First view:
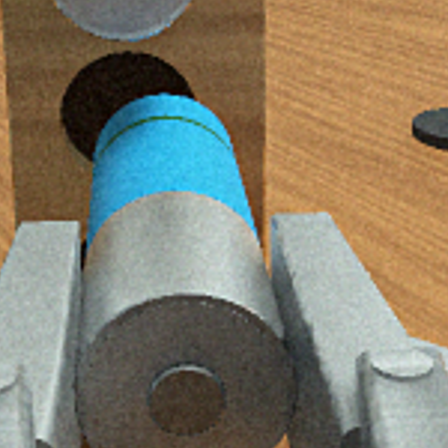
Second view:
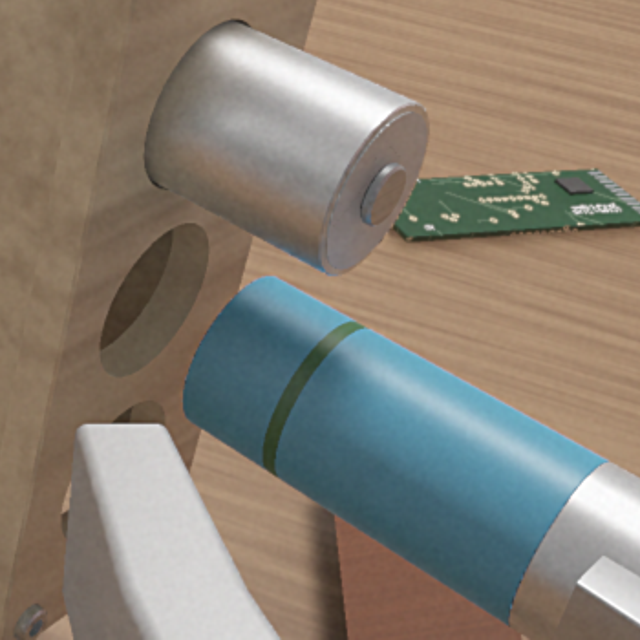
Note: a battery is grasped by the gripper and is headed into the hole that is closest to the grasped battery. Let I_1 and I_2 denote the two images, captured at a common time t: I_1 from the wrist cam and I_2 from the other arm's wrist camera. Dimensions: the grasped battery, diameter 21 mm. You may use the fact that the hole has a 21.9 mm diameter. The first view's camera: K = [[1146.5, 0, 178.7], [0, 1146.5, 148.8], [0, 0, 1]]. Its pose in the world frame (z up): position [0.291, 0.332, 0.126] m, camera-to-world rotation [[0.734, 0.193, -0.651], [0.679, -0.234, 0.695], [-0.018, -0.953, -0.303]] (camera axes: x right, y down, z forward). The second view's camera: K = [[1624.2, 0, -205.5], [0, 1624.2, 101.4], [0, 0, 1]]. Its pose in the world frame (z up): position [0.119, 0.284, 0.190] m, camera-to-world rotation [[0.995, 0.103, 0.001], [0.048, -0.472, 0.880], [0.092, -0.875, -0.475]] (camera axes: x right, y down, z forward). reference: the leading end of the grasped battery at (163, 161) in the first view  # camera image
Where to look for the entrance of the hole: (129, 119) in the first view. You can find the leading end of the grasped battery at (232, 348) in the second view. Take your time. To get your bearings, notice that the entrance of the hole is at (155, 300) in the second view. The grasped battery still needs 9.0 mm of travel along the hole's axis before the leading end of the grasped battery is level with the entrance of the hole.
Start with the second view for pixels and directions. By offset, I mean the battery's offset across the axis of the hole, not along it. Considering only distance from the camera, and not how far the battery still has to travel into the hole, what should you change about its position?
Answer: Move it closer to the camera

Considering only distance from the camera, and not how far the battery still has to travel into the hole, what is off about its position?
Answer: It is too far from the camera
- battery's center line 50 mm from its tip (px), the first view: (177, 303)
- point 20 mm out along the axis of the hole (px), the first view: (129, 158)
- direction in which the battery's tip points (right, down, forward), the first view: [-0.04, -0.30, 0.95]
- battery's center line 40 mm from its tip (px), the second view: (538, 531)
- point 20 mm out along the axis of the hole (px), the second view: (293, 382)
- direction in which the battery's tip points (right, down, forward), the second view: [-0.67, -0.41, 0.62]
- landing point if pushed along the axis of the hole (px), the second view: (173, 313)
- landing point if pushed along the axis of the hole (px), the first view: (162, 143)
